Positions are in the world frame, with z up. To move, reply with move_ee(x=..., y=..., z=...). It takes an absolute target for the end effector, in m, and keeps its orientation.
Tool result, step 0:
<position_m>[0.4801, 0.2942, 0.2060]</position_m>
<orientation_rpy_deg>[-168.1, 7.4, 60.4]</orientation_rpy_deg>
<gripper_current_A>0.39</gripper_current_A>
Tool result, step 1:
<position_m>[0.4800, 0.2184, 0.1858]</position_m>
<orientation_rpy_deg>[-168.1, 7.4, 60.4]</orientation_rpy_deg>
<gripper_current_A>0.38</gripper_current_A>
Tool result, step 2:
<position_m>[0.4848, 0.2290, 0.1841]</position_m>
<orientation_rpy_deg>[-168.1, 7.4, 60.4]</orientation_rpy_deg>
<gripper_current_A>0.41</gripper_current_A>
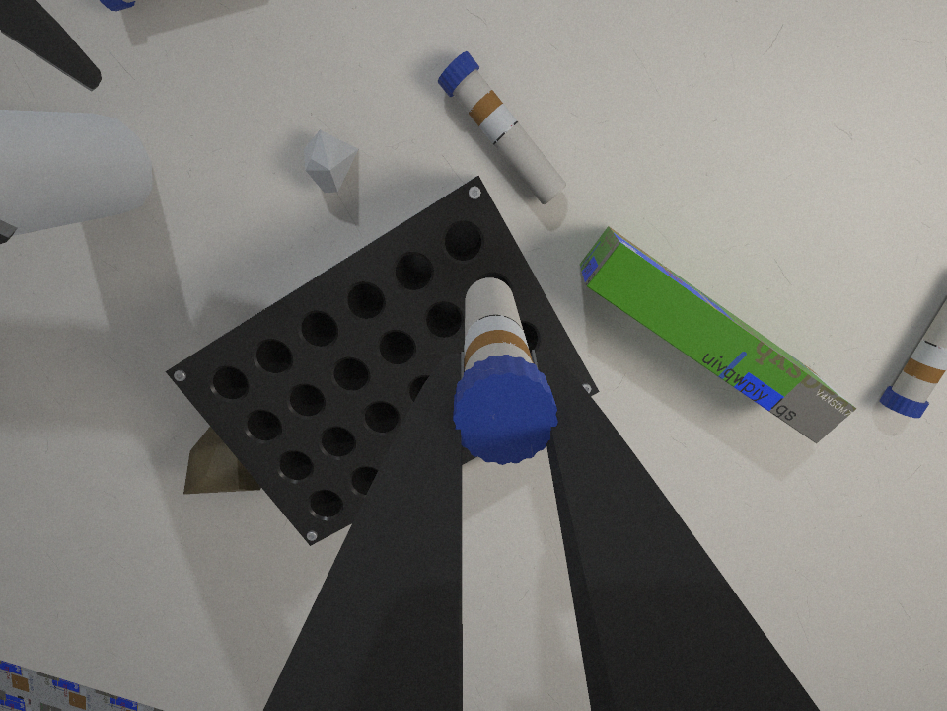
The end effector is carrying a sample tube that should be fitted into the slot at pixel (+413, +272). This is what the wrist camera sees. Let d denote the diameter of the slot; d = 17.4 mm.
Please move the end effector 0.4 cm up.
move_ee(x=0.4848, y=0.2290, z=0.1881)
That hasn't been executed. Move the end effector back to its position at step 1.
move_ee(x=0.4800, y=0.2184, z=0.1858)
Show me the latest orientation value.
[-168.1, 7.4, 60.4]
